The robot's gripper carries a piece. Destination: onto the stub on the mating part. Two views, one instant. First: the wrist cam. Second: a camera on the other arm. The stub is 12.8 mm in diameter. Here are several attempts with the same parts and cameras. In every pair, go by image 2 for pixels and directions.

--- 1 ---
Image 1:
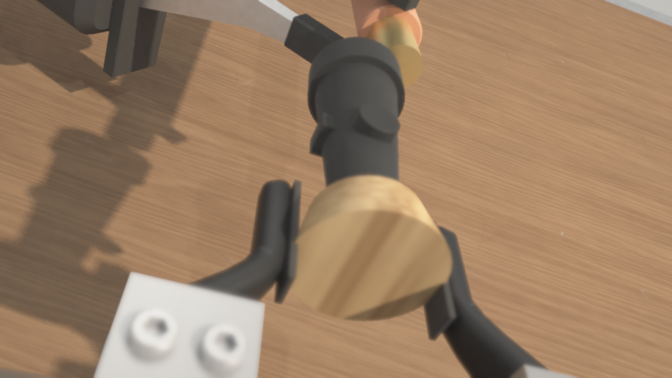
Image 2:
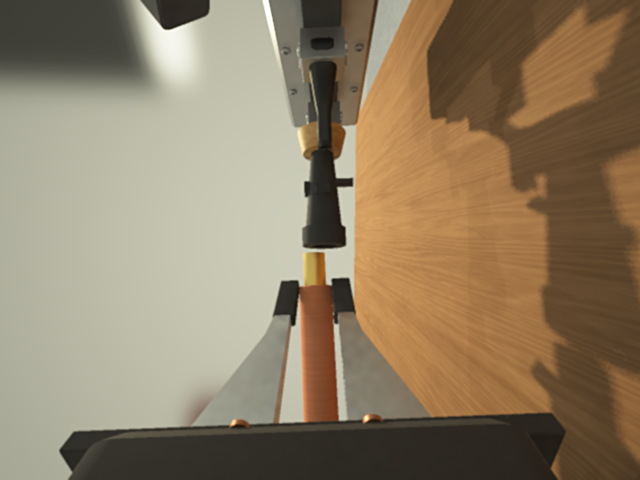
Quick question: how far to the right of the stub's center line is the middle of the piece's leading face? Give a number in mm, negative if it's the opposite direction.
6

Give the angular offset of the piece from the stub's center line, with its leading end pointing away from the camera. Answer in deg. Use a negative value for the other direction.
2

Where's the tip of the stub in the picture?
(313, 253)

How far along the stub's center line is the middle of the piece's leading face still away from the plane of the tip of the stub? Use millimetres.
2 mm

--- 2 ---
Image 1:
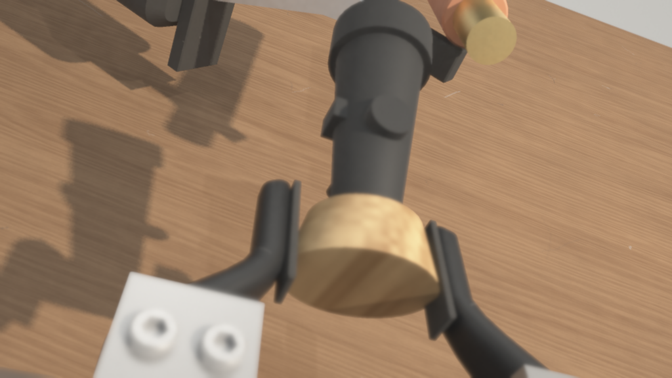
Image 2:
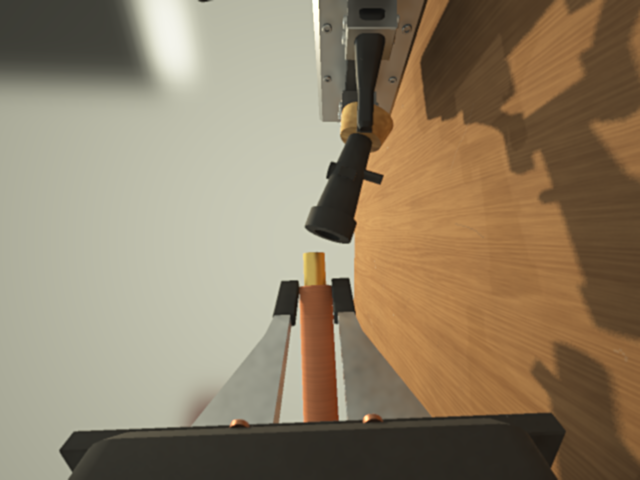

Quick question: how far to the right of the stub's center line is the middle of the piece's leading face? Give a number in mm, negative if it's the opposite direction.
8

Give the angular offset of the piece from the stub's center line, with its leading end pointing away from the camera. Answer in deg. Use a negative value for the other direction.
0

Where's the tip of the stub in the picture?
(313, 253)

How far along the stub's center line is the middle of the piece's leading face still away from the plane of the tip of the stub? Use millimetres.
5 mm

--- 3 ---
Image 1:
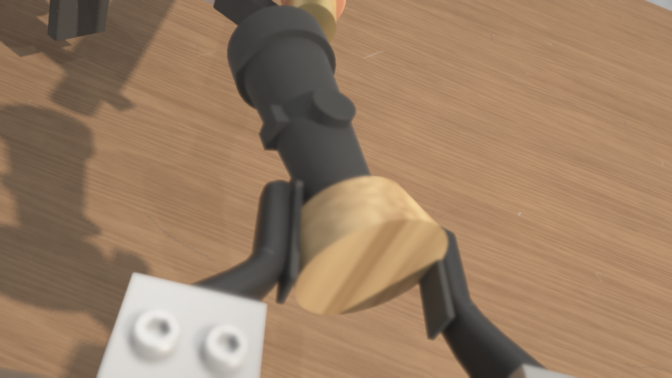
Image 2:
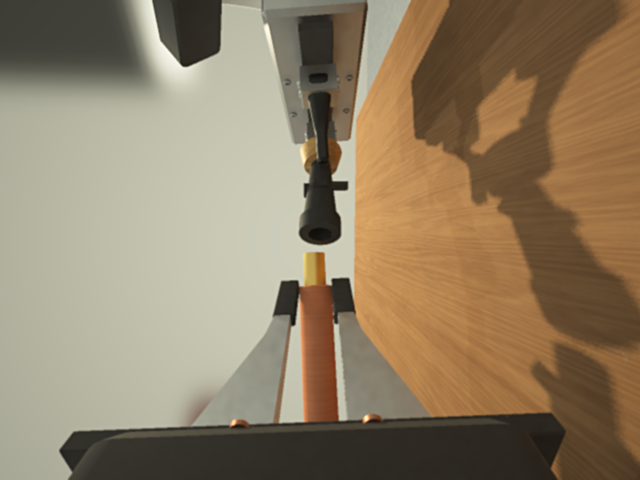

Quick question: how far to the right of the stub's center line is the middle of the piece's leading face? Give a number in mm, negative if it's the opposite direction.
4

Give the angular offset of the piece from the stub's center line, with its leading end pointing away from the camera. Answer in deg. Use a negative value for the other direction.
-21

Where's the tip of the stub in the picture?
(313, 253)

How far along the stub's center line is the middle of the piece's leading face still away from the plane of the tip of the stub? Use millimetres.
9 mm

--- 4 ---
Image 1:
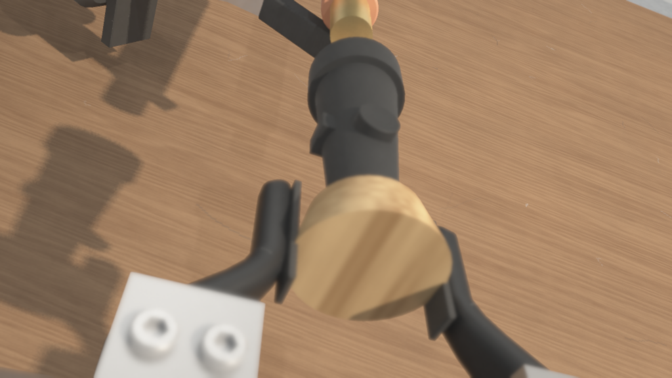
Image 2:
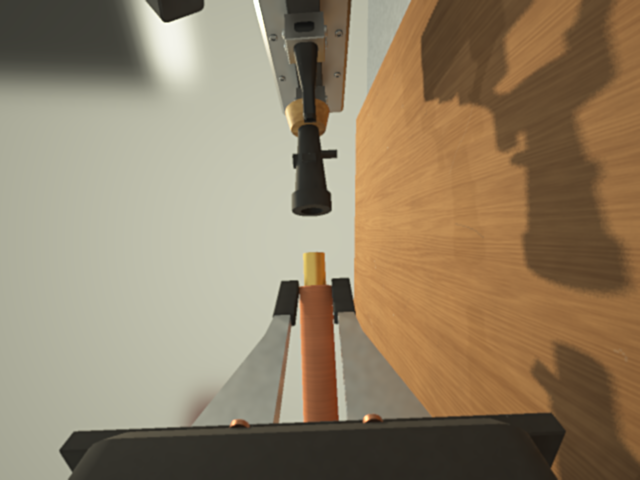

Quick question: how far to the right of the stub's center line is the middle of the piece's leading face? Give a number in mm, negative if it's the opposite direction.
0

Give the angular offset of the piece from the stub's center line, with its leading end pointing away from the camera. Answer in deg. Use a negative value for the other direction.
0

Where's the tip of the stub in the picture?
(313, 253)

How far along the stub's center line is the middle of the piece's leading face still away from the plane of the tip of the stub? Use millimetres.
26 mm

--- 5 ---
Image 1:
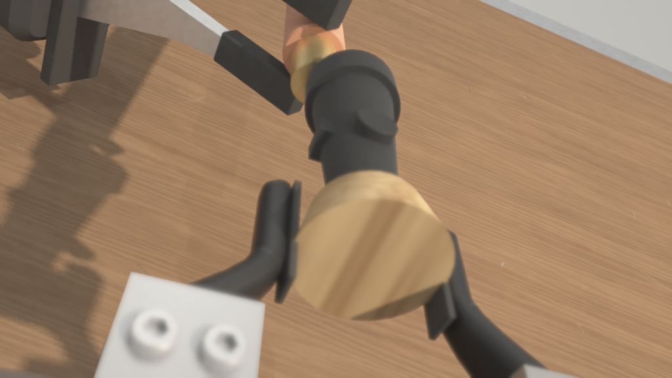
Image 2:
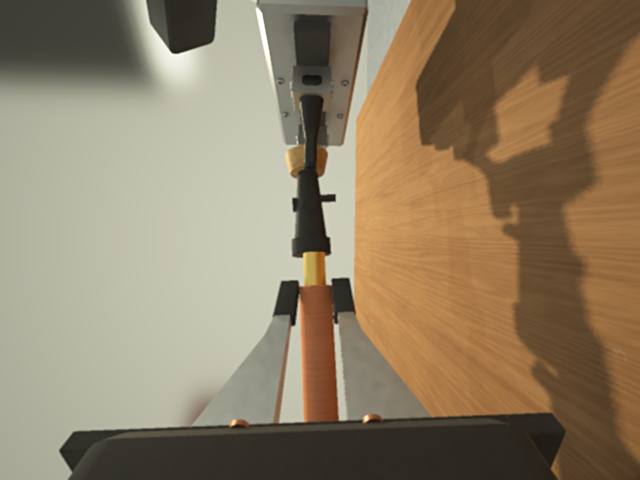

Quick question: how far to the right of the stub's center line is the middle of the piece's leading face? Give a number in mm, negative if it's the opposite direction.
-1

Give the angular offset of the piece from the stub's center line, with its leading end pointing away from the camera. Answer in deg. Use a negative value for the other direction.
1

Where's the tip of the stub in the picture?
(313, 253)

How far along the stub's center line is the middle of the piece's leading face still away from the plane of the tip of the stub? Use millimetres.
0 mm

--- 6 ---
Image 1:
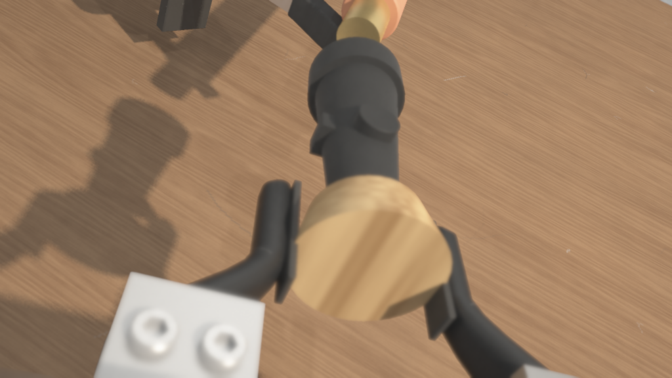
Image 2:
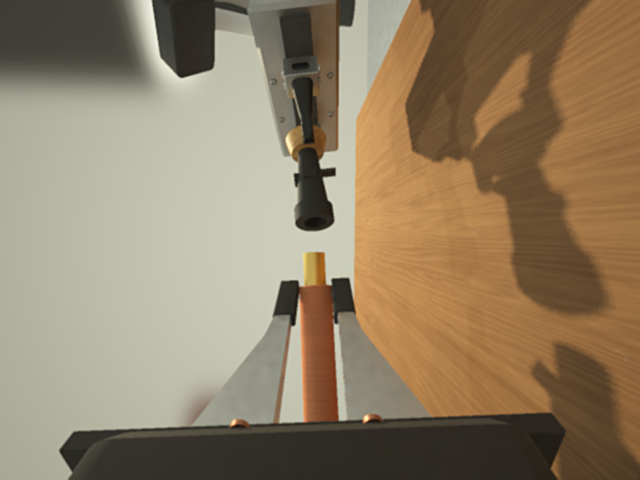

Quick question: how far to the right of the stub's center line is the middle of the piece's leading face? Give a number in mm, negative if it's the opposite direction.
1

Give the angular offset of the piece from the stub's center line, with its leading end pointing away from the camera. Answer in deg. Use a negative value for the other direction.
-14

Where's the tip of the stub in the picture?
(313, 253)

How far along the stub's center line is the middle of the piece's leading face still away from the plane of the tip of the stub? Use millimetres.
20 mm
